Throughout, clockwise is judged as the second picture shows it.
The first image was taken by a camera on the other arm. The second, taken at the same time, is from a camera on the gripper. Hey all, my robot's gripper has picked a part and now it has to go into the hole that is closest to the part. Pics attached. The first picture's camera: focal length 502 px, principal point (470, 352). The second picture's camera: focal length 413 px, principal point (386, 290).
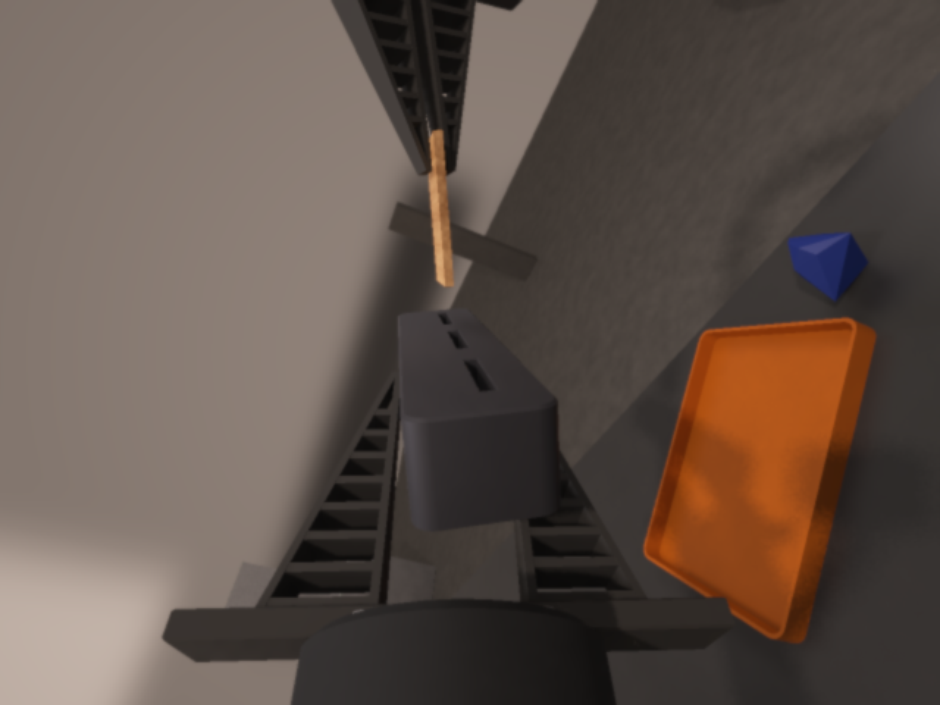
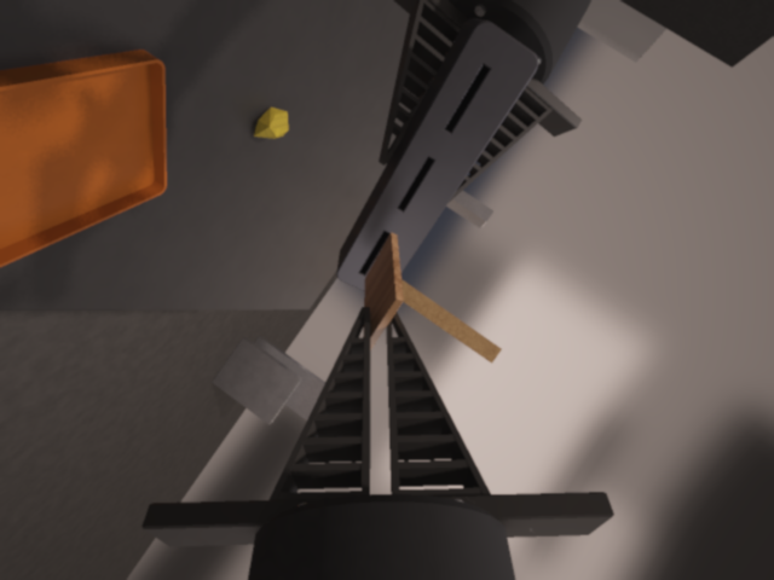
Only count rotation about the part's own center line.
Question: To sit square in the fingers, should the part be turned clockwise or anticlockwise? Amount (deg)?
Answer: anticlockwise, 27°
